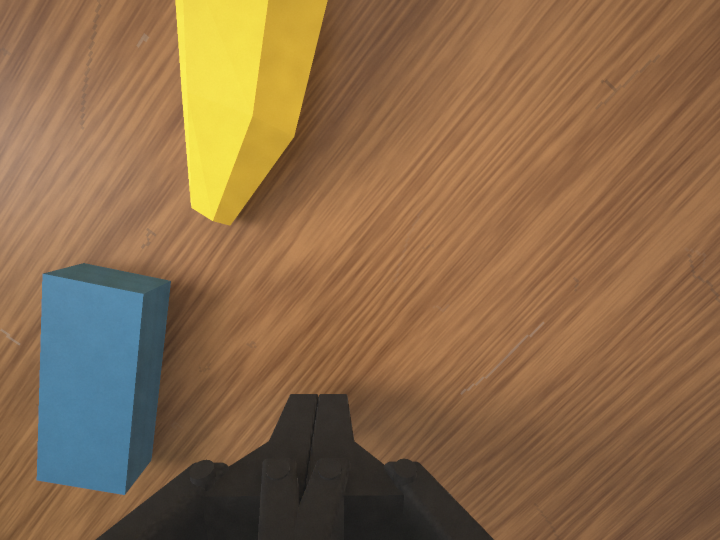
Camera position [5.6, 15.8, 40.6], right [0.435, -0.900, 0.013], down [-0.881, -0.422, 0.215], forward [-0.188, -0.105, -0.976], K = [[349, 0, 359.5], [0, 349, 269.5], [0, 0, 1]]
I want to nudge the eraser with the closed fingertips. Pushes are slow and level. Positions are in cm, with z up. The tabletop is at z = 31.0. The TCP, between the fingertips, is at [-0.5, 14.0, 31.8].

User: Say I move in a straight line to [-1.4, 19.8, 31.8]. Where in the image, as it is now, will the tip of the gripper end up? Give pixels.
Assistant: [111, 362]

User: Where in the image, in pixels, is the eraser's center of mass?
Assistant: [104, 379]

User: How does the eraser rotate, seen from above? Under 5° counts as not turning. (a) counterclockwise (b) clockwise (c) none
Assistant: a
